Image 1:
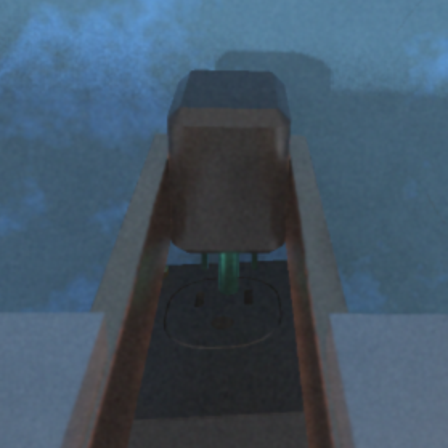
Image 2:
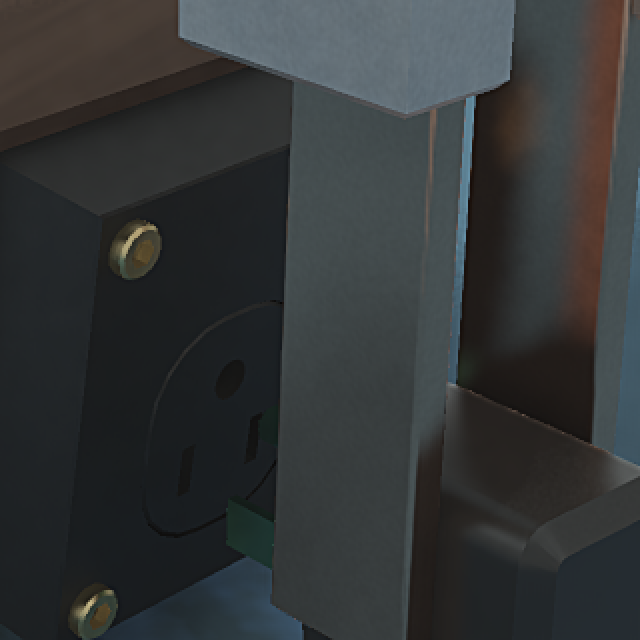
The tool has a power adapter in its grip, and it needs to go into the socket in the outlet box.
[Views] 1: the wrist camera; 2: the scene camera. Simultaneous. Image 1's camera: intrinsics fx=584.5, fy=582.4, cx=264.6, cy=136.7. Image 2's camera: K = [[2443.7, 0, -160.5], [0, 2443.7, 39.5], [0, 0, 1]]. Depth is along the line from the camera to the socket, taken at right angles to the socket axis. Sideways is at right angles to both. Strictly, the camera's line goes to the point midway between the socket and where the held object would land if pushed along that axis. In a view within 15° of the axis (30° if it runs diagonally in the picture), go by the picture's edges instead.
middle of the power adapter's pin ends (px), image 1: x=229, y=275
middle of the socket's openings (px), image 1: x=223, y=309
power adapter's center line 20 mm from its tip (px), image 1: x=229, y=206
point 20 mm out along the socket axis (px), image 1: x=219, y=237
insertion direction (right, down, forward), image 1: [0.03, 0.96, 0.28]
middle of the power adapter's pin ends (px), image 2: x=267, y=465
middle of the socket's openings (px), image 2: x=224, y=419
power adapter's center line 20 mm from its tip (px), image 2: x=393, y=529
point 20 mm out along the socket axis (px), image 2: x=350, y=494
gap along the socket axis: 8.8 mm
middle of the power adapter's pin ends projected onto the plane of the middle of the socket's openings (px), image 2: x=213, y=432
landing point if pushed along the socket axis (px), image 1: x=231, y=306
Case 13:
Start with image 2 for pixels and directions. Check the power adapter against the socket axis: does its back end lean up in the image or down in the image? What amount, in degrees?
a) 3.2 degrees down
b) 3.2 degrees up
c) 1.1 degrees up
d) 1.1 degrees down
b
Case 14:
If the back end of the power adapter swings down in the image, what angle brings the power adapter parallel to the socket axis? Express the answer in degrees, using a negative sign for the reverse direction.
3.2
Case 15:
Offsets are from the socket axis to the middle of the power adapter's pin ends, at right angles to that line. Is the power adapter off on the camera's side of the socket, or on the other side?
the camera's side
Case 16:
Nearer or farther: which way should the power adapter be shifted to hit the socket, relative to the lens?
Farther
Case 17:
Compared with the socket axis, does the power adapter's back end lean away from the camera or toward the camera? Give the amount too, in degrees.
6.9 degrees toward
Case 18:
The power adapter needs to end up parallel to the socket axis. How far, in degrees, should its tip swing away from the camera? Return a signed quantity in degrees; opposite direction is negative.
-6.9
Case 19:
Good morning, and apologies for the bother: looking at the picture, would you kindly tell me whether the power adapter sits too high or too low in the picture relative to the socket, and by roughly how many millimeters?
Too low, by 2.1 mm
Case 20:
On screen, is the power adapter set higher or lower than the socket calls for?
lower
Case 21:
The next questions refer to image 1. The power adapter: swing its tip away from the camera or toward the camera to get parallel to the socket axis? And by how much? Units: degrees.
7.0 degrees toward
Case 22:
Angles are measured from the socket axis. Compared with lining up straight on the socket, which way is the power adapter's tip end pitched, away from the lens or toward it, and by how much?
Away from the lens, 7.0°
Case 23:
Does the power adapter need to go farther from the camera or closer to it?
Closer to the camera, by 1.1 mm.
